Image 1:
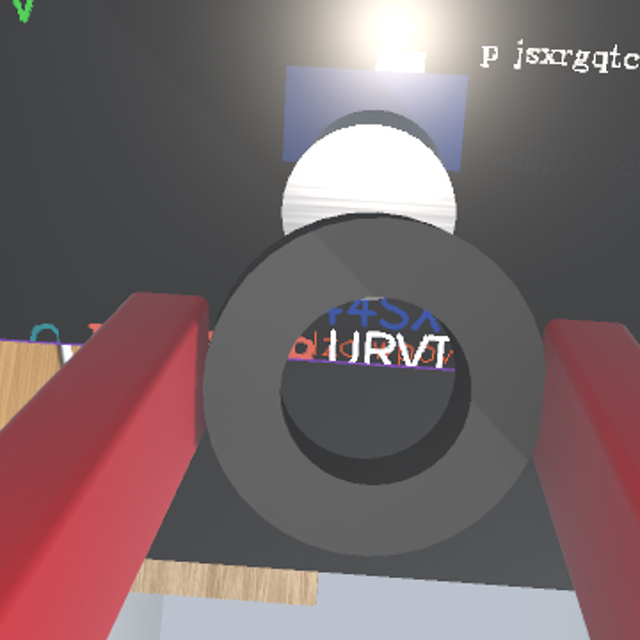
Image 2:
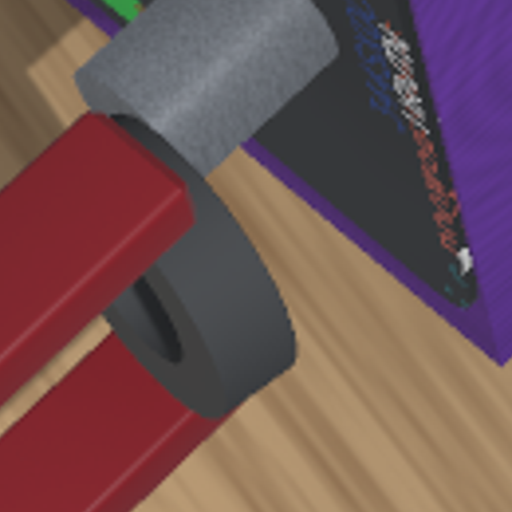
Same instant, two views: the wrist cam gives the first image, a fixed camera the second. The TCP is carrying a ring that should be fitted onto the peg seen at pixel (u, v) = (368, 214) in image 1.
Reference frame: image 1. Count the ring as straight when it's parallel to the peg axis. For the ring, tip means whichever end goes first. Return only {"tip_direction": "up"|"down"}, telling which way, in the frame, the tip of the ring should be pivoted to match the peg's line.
{"tip_direction": "up"}

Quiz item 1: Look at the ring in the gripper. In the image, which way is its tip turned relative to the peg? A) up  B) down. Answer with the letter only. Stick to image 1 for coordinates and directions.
B

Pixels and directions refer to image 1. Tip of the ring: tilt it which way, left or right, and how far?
6° to the right

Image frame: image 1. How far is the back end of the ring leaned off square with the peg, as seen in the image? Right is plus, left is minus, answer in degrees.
6°

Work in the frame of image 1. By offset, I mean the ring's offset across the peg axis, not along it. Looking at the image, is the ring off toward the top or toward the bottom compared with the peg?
It's off toward the bottom of the image.

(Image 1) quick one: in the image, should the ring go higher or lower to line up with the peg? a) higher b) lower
a

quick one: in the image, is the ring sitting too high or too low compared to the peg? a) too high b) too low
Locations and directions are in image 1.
b
